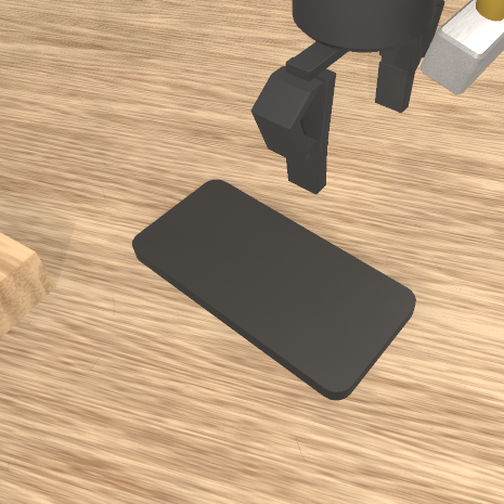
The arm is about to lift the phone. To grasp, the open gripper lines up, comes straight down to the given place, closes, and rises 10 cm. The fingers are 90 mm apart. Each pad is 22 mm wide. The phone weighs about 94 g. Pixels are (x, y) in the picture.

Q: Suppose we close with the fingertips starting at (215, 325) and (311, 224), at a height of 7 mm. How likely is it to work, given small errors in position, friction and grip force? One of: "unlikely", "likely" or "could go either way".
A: could go either way
